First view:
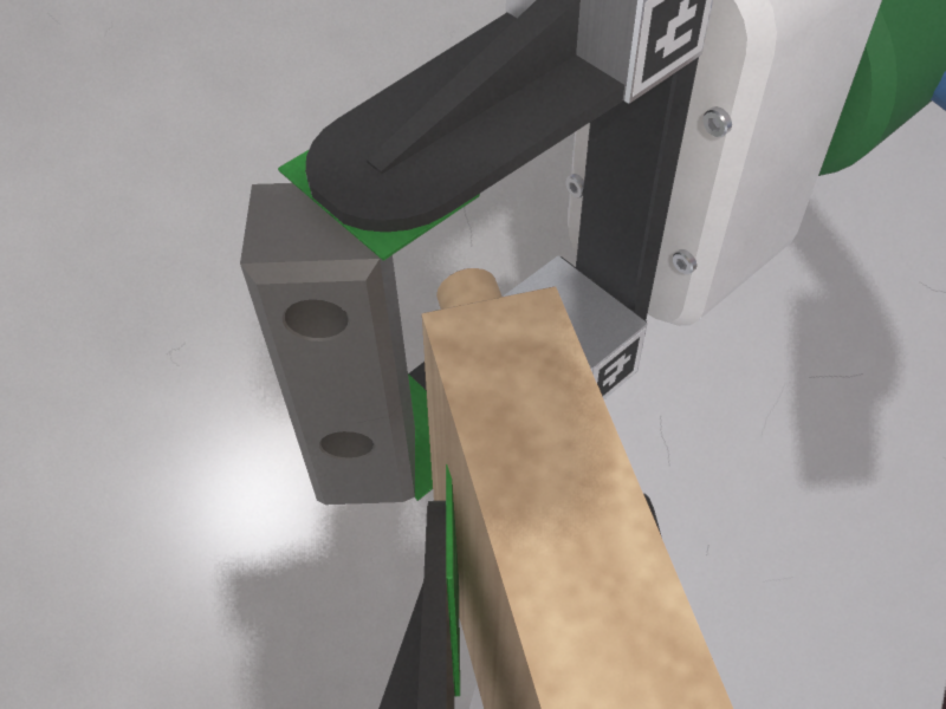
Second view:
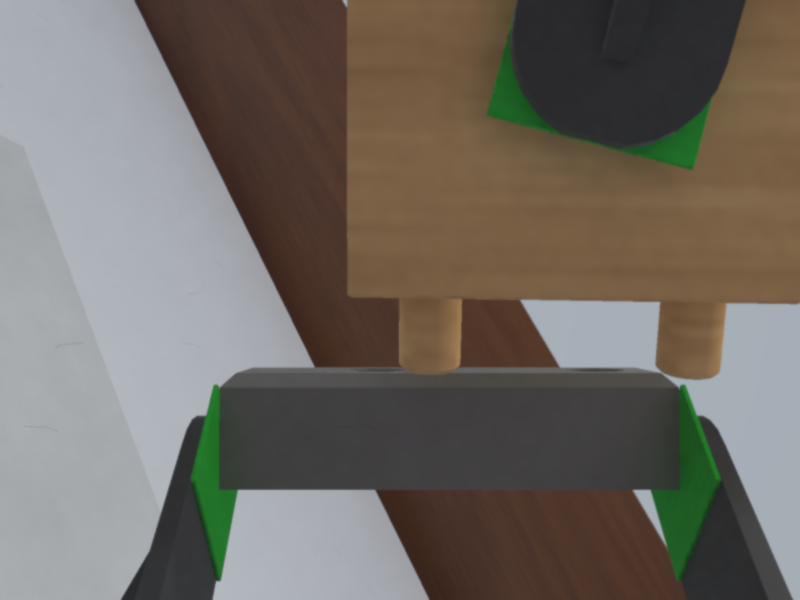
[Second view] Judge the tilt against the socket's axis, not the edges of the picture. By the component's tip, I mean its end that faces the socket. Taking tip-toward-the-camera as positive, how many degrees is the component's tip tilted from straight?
-13 degrees

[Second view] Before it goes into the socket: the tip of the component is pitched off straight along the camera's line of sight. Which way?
Away from the lens

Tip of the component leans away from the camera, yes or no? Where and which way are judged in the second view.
Yes

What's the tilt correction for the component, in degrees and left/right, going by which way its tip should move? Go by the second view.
3° right

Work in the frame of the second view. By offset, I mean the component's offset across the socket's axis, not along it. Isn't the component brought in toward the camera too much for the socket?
Yes

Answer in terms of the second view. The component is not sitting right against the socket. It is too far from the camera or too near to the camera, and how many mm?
Too near to the camera, by 18 mm.

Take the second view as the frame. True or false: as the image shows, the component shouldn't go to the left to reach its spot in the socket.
False
